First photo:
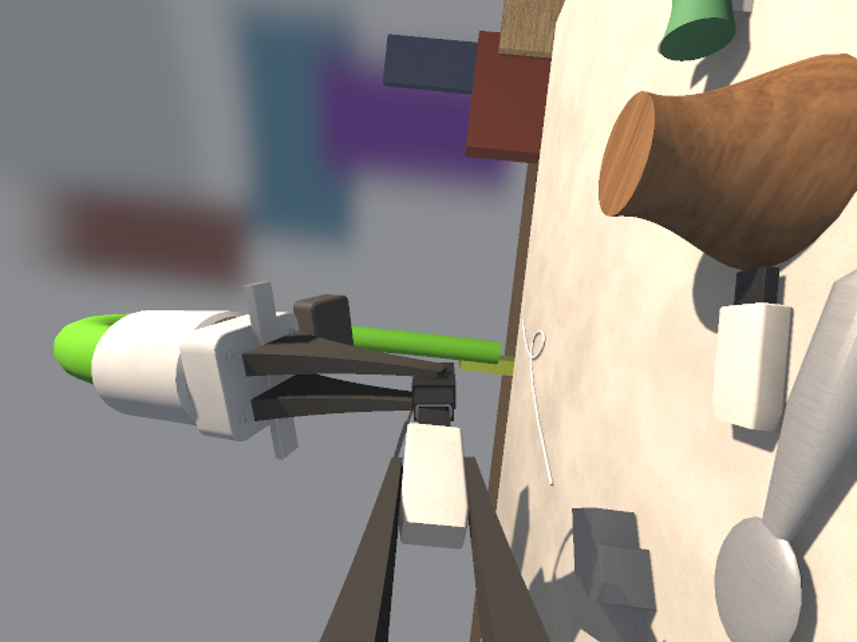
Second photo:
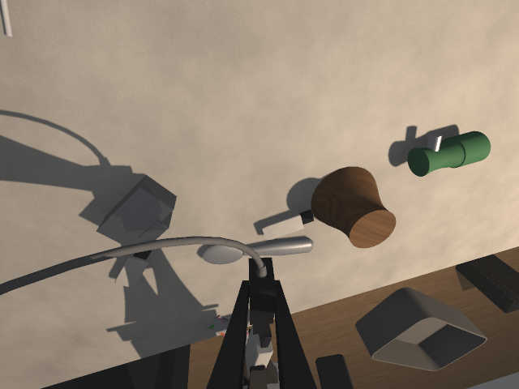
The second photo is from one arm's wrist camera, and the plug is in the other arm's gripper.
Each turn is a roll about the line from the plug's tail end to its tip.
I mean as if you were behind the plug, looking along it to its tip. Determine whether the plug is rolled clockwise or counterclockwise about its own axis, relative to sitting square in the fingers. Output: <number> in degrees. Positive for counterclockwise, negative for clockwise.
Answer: -7

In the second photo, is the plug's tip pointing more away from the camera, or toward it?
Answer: Toward
